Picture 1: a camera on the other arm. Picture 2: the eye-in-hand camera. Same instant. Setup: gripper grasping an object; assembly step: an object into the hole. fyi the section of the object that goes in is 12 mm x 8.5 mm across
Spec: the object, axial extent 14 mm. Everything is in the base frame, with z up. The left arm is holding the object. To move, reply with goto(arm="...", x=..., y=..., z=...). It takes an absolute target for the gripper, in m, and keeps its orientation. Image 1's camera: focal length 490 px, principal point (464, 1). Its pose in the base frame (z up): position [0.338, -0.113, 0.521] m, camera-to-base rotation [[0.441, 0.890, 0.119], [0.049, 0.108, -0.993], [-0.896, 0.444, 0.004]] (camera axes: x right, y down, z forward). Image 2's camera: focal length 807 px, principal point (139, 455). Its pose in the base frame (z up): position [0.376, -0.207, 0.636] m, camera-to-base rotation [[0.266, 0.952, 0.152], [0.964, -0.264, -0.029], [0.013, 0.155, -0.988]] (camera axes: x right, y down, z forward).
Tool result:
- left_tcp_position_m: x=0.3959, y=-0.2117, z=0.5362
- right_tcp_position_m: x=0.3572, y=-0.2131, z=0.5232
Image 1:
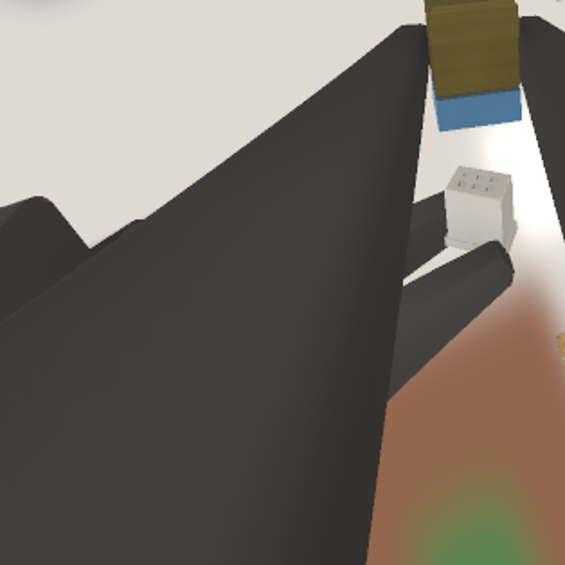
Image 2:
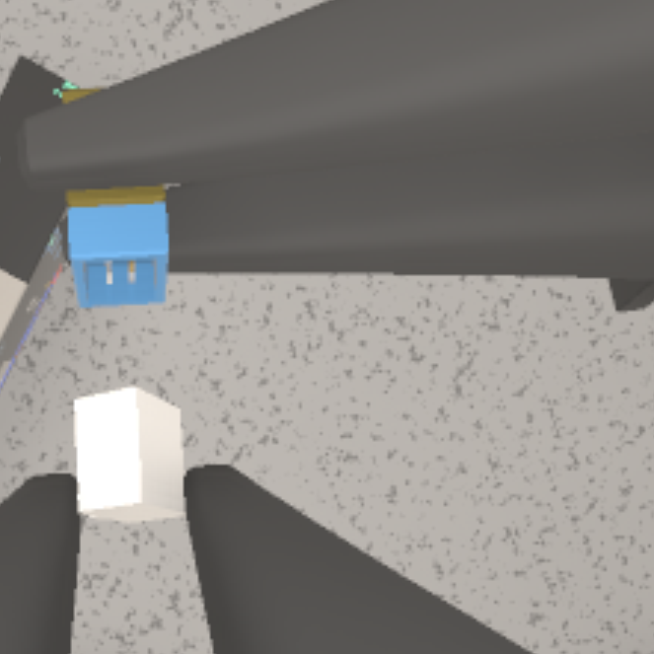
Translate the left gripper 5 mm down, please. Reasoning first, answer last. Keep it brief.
Now at x=0.3959, y=-0.2117, z=0.5362
Move by x=0.0000, y=0.0000, z=-0.0050
x: 0.3959 + 0.0000 = 0.3959
y: -0.2117 + 0.0000 = -0.2117
z: 0.5362 - 0.0050 = 0.5312
Final answer: goto(arm="left", x=0.3959, y=-0.2117, z=0.5312)
